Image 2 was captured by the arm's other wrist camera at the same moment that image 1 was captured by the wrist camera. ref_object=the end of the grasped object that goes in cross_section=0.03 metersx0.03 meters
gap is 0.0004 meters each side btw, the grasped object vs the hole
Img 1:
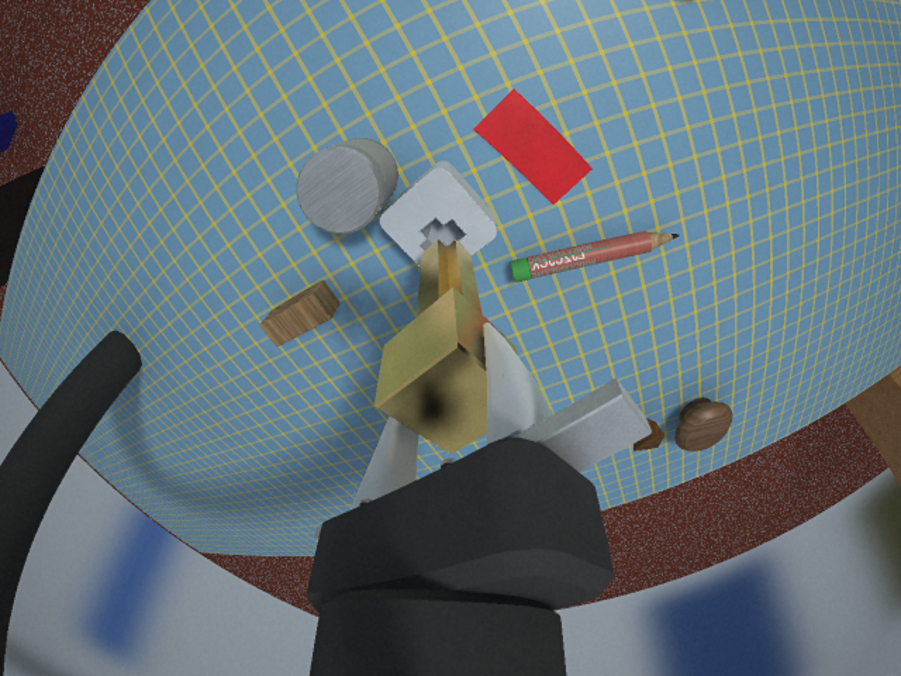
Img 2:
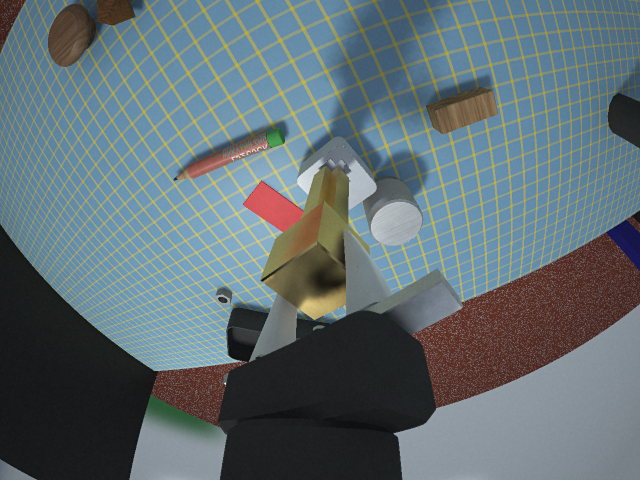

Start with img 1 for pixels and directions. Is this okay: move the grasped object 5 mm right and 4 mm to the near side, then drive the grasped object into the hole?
No. That move goes the wrong way. Swing the grasped object's tail end 5 degrees left, pivoting on its tip. Shift the grasped object 5 mm left and 4 mm to the near side. Then guide it straight in.
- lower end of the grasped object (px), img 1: (445, 261)
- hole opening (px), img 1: (442, 240)
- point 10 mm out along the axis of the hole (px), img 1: (441, 245)
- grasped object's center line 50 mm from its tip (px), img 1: (448, 299)
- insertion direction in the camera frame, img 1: [0.03, -0.57, 0.82]
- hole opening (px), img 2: (334, 174)
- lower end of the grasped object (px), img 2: (331, 181)
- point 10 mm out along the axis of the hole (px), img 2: (335, 178)
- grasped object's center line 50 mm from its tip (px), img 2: (327, 209)
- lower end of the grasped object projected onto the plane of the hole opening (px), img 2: (330, 170)
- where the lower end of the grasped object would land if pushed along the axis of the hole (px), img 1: (448, 246)
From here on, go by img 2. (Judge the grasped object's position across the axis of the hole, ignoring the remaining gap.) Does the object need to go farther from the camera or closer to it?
Farther from the camera, by 5 mm.
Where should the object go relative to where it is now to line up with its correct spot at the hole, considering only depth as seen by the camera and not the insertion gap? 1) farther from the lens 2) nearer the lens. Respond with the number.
1
